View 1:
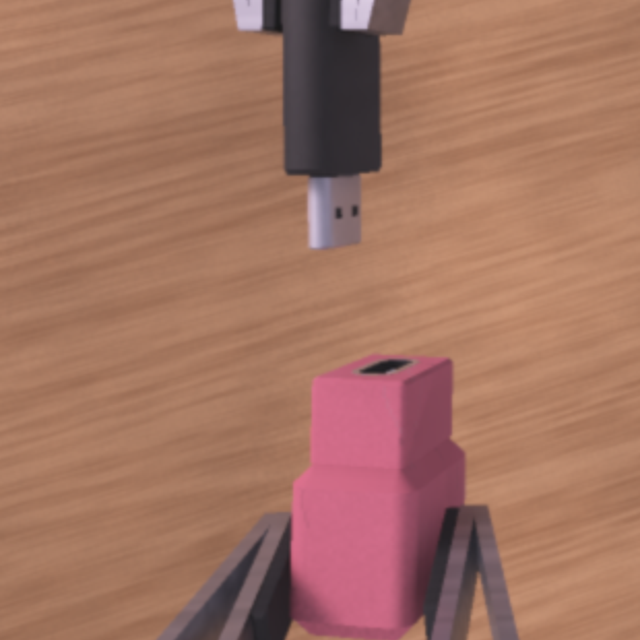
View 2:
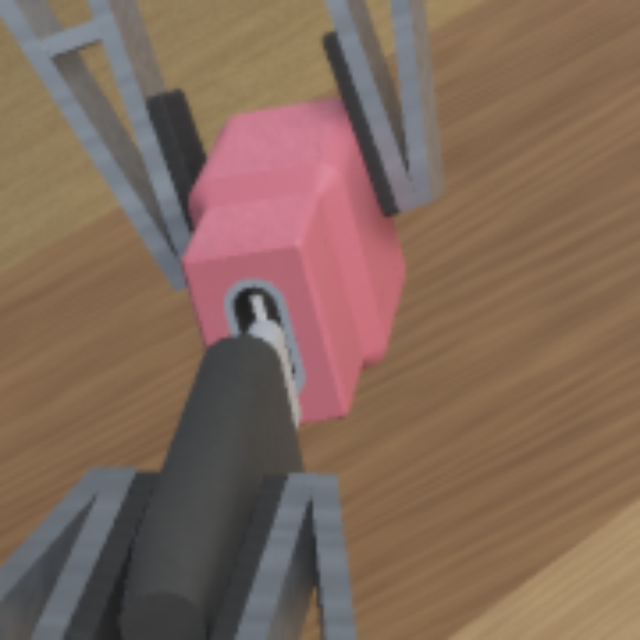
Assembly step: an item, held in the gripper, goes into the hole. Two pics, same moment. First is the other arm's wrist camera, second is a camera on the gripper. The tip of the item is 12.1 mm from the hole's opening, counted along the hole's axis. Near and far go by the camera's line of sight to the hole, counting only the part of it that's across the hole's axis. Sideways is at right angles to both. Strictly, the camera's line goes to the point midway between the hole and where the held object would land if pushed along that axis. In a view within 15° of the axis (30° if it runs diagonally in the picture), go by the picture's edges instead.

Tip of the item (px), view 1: (335, 246)
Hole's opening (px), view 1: (386, 366)
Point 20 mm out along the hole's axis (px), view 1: (391, 164)
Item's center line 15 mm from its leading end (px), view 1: (333, 91)
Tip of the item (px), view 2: (274, 372)
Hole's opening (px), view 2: (264, 340)
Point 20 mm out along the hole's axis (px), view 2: (207, 498)
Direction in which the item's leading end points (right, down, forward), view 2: [-0.01, -0.30, 0.96]
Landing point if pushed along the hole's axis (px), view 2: (304, 285)
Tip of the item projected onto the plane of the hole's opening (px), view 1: (332, 371)
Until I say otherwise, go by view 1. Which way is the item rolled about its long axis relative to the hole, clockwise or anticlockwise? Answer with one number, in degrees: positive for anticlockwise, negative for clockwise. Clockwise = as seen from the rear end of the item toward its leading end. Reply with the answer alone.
-2.8
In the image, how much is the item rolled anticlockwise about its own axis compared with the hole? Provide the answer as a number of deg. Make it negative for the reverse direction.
-2.8
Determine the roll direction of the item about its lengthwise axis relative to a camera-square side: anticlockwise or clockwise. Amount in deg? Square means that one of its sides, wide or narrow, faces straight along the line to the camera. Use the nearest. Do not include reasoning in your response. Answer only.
25.6° clockwise
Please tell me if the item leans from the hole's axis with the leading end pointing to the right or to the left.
Right
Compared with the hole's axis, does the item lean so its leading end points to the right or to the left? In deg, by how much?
2.0° right
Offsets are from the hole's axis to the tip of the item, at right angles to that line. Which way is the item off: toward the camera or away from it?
Toward the camera, 2 mm.
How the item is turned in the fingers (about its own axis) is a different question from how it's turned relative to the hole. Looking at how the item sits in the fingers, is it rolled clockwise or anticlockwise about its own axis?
Anticlockwise
